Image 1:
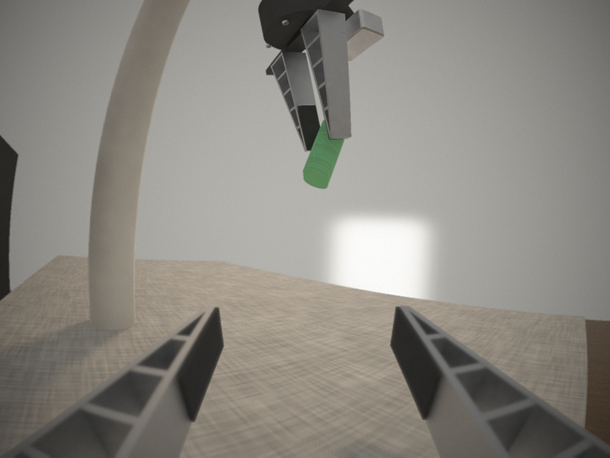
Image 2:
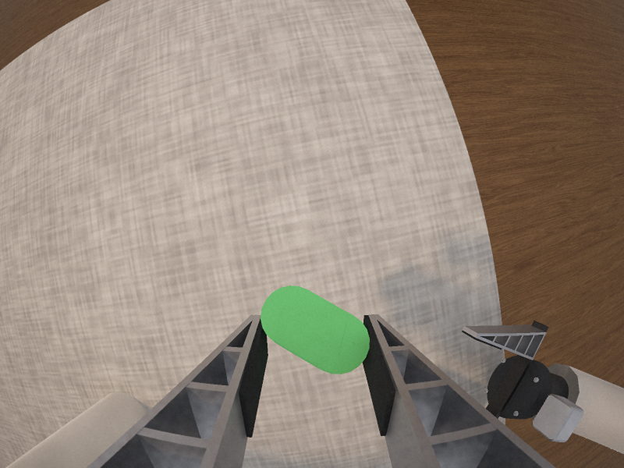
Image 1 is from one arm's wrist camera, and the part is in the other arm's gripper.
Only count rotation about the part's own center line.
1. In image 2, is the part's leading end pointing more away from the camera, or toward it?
away

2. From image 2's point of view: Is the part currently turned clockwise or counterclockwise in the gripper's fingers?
clockwise

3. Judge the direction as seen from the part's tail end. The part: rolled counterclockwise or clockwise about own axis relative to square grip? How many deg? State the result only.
clockwise, 31°
